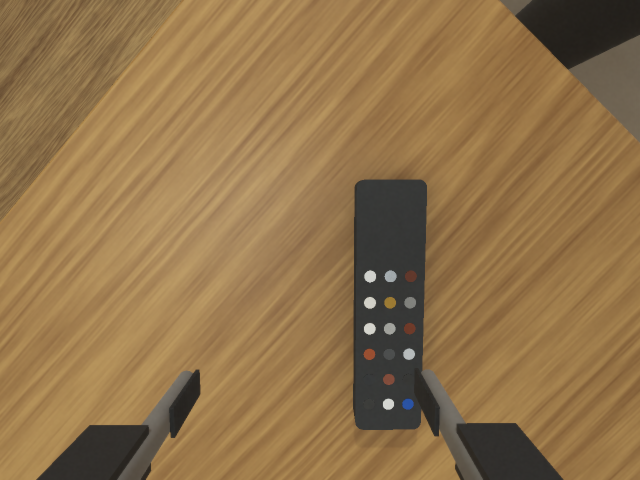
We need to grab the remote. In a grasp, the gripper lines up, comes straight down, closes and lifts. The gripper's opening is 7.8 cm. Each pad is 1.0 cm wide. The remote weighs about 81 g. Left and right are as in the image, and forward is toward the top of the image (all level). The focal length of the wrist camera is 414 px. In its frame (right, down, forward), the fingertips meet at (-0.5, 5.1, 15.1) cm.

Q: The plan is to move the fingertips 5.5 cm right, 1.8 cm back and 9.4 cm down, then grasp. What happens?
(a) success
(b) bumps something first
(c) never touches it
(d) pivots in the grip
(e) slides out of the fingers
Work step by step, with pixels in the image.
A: Open fingertips: (339, 337) and (470, 336)
Their height above the table: 1.9 cm
Way in: clear.
Between the pads: nothing. They close 0.2 cm short of it.
Answer: c
